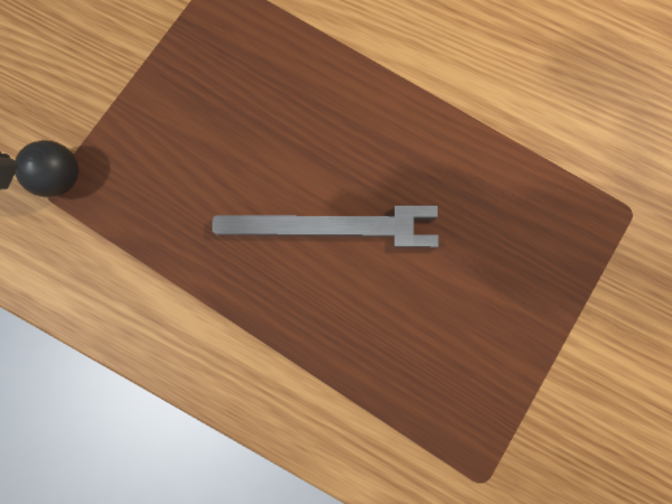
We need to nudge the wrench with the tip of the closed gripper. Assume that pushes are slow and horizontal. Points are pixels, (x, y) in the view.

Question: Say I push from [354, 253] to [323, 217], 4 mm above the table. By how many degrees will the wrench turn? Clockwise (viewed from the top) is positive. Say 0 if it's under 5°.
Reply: 0
